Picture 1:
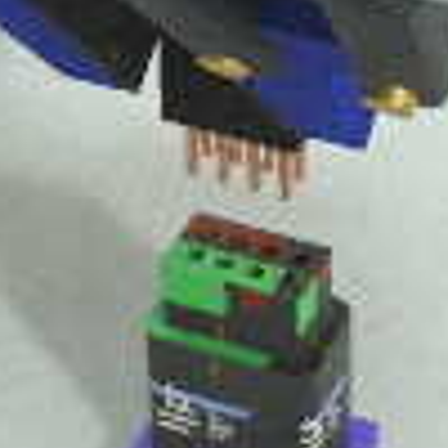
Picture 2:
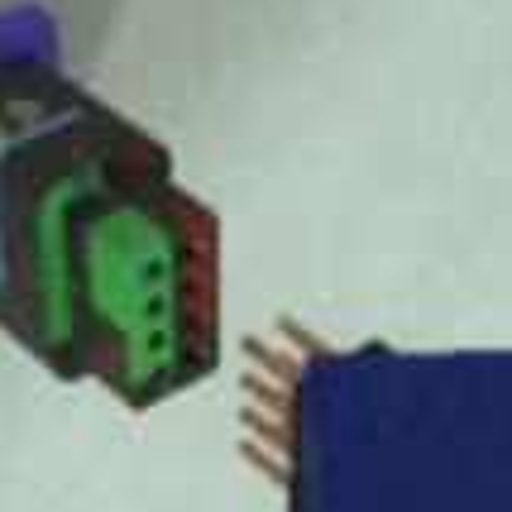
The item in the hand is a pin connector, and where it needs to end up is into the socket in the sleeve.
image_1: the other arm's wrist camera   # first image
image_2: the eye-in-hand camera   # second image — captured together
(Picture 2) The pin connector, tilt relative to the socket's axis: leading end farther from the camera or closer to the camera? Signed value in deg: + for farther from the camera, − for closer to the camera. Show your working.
If it were straight, the pin connector would be seen about 55° from end-on
It's seen about 55° from end-on
Its tail end leans 55 - 55 = 0°
Answer: 0

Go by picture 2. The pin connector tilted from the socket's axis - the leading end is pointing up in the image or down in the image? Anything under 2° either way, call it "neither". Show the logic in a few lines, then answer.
Leading end at (262, 385)
10 mm back along its center line: (351, 455)
If it were straight, that would be at (351, 455)
The difference has a component of 0.0 px down in the image
At about 13.85 px/mm, that's 0.0 / 13.85 = 0.0 mm
Its tail end leans asin(0.0 / 10) = 0° that way
Answer: neither
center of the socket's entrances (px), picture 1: (246, 255)
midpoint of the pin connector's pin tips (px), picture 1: (246, 174)
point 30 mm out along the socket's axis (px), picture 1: (241, 20)
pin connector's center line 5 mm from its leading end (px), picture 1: (245, 135)
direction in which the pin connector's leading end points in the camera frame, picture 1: [-0.01, 0.88, 0.47]
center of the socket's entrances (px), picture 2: (175, 315)
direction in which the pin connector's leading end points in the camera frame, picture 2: [-0.62, -0.56, 0.55]
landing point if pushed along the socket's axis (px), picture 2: (174, 317)
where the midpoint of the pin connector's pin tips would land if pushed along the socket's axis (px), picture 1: (248, 256)
